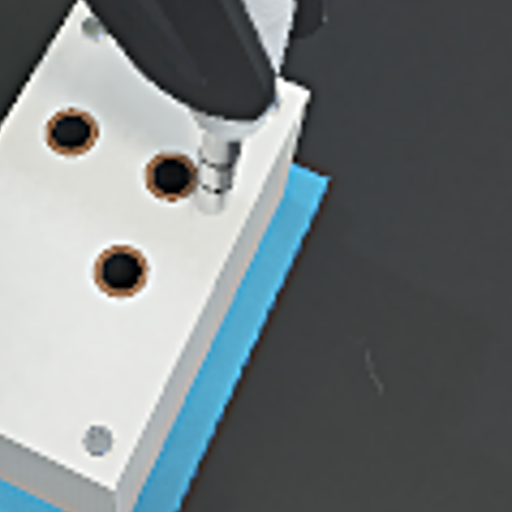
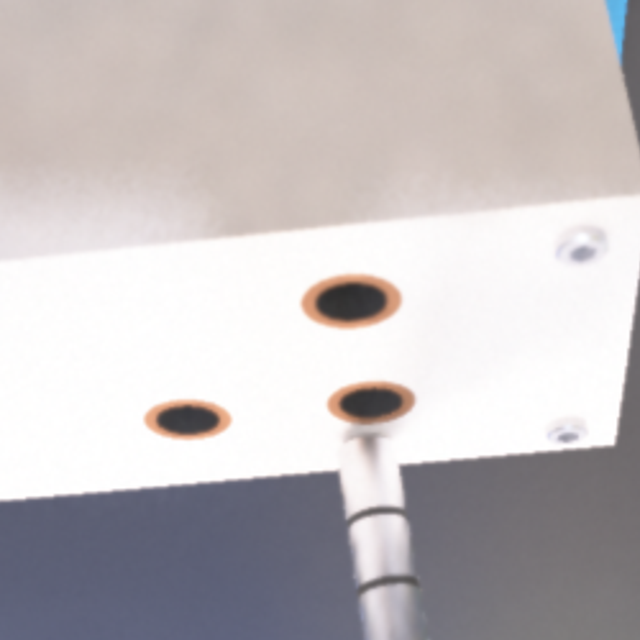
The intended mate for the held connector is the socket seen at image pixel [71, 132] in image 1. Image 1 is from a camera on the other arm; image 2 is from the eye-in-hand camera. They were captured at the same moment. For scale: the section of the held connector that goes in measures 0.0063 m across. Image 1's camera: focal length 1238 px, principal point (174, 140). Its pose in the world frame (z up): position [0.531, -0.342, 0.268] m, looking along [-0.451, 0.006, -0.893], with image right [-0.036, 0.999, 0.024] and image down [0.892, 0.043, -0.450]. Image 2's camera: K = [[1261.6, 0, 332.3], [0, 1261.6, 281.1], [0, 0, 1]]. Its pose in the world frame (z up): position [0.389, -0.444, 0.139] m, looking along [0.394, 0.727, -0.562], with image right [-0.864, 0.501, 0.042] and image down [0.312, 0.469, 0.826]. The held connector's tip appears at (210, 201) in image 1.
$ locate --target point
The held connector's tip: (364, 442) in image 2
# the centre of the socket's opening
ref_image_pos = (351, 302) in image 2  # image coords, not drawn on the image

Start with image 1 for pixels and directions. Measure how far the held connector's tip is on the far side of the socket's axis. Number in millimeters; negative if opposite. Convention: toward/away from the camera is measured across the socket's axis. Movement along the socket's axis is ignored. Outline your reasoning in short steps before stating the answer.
Image 1: tip at (210, 201), socket at (71, 132)
Image 2: tip at (364, 442), socket at (351, 302)
Let g be the gap along the axis, d the offset away from image 1's camera, and s the offset to the right in image 1
s ≈ 23.9 mm
In image 1 it looks -14.3 mm out along the axis: 0.46 g + 0.88 d - 0.11 s = -14.3
In image 2 it looks 15.3 mm out along the axis: 0.84 g - 0.28 d + 0.47 s = 15.3
Solving: g = 0.4 mm, d = -13.4 mm
Answer: -13.4

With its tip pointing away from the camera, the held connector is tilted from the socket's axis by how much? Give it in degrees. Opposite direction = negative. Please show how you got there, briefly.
If it were straight, the held connector would be seen about 24° from end-on
It's seen about 29° from end-on
Its rear end leans 29 - 24 = 5° away from the camera, so its tip points toward the camera
Answer: -5

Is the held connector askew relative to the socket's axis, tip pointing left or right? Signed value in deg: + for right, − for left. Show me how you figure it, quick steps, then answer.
Tip at (210, 201)
50 mm back along its center line: (245, 25)
If it were straight, that would be at (229, 49)
The difference has a component of 16.6 px right
At about 7.43 px/mm, that's 16.6 / 7.43 = 2.2 mm
Its rear end leans asin(2.2 / 50) = 3° that way, so its tip points left
Answer: -3
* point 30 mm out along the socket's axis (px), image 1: (61, 42)
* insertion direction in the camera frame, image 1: [-0.02, 0.45, 0.89]
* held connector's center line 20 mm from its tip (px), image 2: (393, 620)
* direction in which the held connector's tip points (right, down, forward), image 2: [-0.13, -0.82, 0.56]
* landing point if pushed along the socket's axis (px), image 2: (364, 439)
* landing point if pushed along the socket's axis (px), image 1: (210, 202)
